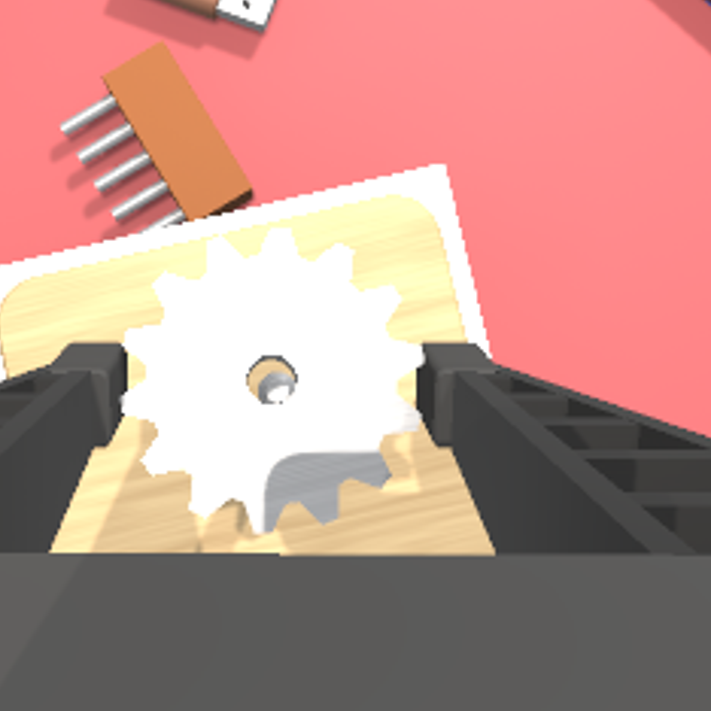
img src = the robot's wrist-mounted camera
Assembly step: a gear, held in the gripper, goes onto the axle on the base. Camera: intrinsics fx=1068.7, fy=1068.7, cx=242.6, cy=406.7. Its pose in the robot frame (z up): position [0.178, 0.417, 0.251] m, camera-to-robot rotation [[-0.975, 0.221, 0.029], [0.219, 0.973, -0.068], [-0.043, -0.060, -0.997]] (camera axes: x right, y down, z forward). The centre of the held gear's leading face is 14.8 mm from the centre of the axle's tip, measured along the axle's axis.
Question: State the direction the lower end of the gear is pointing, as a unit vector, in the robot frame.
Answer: [0.02, -0.04, -1.00]
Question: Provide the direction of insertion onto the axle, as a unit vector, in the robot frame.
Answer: [0.00, 0.00, -1.00]
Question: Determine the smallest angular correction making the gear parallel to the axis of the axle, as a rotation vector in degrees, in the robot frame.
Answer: [2, 1, 0]
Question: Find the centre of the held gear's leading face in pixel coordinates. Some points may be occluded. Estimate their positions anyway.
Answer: [271, 383]
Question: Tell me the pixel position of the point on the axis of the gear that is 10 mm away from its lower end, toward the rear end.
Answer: [271, 380]
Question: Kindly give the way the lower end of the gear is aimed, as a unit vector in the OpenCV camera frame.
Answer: [0.02, 0.03, 1.00]
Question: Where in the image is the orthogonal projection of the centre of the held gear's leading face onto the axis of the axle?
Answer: [276, 383]
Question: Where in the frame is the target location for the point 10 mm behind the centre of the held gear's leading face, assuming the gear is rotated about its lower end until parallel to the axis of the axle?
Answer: [270, 378]
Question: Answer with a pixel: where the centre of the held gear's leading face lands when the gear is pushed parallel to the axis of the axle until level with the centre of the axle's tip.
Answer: [272, 391]
